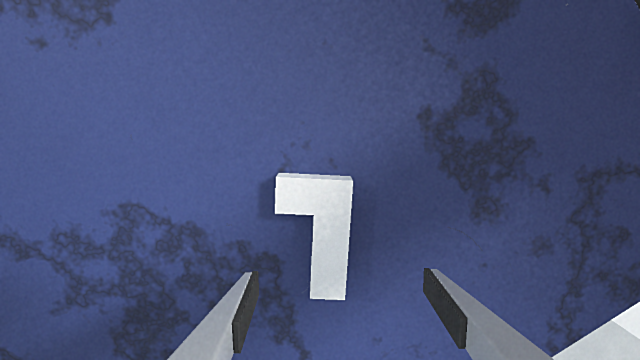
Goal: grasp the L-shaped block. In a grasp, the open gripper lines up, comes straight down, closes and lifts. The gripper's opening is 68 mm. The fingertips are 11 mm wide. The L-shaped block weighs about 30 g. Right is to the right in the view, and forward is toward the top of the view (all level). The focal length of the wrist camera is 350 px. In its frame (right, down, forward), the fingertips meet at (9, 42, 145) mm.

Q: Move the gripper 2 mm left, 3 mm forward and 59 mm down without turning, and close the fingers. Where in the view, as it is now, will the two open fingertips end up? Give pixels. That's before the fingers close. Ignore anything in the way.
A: (272, 230) and (389, 229)

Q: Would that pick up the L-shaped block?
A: No

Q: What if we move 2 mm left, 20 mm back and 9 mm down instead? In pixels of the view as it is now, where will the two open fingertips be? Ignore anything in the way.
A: (258, 315) and (410, 312)

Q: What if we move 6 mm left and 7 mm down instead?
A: (246, 275) and (403, 272)

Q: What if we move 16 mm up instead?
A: (252, 302) and (436, 299)

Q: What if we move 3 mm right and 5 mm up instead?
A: (264, 288) and (434, 285)

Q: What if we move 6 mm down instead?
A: (260, 276) and (417, 273)

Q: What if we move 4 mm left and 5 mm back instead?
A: (250, 293) and (413, 290)

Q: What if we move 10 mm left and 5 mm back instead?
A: (234, 294) and (398, 291)
